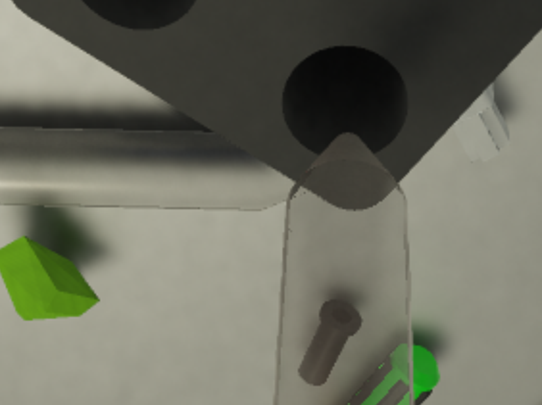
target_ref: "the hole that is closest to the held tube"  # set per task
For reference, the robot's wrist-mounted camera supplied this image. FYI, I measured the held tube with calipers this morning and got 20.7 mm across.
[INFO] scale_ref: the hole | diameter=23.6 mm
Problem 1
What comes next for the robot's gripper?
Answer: It's lined up and straight, so push it straight in.
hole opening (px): (345, 105)
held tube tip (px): (347, 145)
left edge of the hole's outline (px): (281, 104)
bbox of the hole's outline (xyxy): [282, 45, 408, 160]
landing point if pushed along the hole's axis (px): (348, 102)
